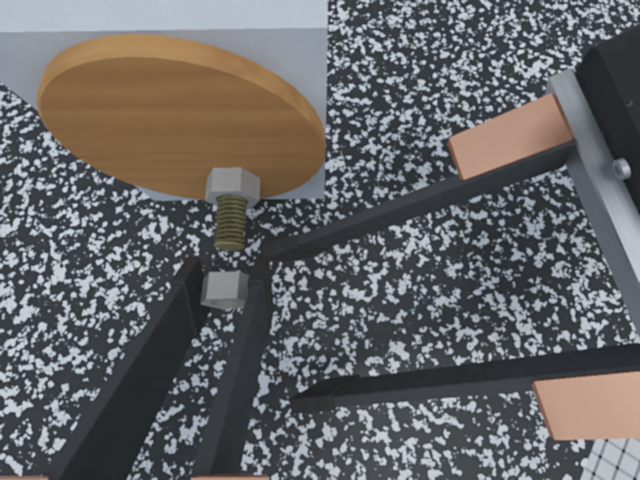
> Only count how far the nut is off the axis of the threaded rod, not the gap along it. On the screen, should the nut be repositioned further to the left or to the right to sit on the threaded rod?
It should be repositioned further to the left.

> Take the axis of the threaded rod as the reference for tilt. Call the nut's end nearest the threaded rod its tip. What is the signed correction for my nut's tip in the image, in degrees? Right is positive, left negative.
-2°

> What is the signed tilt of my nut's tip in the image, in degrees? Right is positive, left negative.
2°

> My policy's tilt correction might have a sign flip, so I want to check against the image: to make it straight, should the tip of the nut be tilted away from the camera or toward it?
The tip should be tilted toward the camera.

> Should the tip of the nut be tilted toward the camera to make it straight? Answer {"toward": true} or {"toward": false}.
{"toward": true}

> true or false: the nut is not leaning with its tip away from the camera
false

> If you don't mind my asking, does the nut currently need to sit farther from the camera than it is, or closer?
closer
